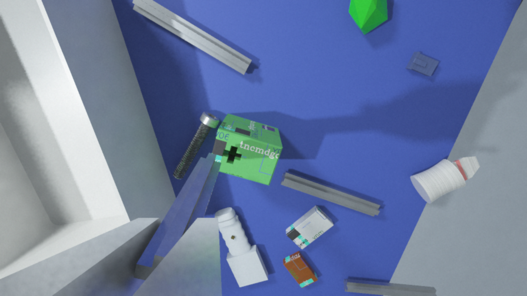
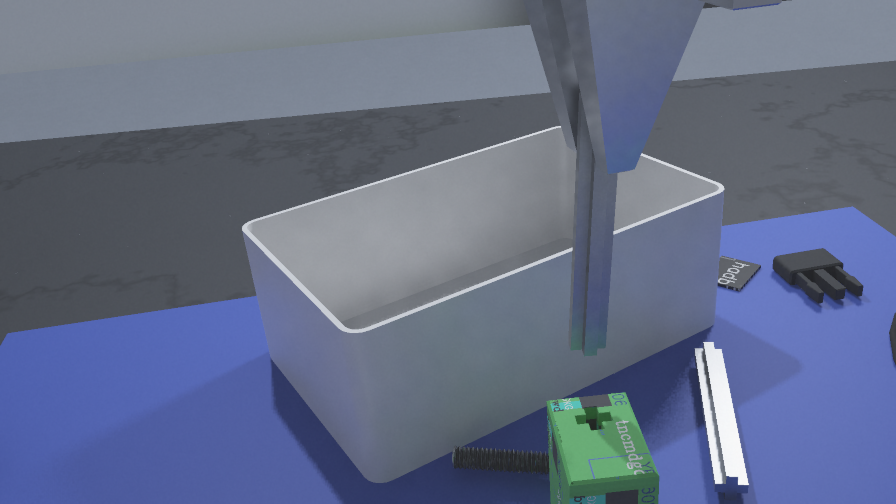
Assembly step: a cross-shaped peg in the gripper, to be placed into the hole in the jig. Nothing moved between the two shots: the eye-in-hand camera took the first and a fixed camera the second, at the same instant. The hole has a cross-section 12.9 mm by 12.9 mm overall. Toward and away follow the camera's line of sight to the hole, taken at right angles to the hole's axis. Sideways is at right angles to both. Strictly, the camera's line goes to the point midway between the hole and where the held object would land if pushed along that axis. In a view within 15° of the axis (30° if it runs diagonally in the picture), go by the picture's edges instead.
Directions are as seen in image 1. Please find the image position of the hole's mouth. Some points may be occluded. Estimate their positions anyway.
(232, 155)

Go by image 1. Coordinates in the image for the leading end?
(210, 163)

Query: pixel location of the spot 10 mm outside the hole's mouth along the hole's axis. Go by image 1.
(230, 160)

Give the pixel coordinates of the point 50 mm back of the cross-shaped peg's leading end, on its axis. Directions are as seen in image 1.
(193, 201)

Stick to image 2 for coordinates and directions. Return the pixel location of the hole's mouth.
(593, 418)

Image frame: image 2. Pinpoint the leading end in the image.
(586, 345)

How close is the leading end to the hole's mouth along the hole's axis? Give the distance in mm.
24.2 mm

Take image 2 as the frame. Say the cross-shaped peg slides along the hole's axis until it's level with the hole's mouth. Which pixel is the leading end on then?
(587, 399)

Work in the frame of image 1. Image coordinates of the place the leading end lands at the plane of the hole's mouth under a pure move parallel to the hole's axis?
(216, 150)

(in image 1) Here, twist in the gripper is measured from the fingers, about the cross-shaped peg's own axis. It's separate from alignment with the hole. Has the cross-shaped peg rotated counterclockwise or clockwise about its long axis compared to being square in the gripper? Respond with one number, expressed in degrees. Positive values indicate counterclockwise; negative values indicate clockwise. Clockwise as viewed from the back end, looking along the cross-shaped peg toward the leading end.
-16.7

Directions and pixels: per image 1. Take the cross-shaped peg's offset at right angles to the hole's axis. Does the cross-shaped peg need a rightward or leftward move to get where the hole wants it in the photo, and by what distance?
Rightward, 11.1 mm

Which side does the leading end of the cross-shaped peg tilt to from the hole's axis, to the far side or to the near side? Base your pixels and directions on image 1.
far side

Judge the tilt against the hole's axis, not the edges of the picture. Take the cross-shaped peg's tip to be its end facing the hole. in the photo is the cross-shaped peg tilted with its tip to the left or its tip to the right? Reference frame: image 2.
left

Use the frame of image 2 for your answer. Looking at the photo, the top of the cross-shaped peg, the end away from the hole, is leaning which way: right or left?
right

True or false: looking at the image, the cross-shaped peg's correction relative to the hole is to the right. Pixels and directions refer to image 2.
True
